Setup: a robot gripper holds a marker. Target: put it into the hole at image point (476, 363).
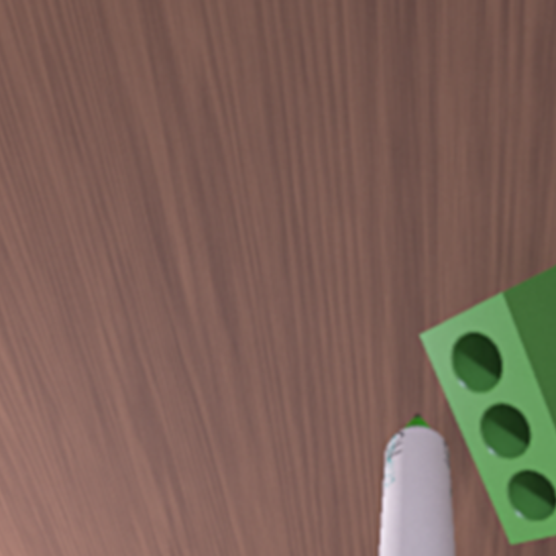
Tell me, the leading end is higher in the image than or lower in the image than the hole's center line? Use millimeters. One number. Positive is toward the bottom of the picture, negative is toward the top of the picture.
+4.3

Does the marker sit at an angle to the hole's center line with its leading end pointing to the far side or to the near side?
far side

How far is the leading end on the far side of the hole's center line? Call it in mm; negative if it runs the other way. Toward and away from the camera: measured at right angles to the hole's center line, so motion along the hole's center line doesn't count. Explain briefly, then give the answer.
Leading end at [417, 416], hole at [476, 363]
Gap along the axis ≈ 25.1 mm
Pushed straight in, it lands at [461, 388]
Its miss has a component of 25.7 px to the far side
Scale that way ≈ 2.58 px/mm
Offset = 25.7 / 2.58 = 10.0 mm
Final answer: +10.0
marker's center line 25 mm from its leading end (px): [417, 456]
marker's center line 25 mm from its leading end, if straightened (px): [367, 447]
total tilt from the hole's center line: 35°
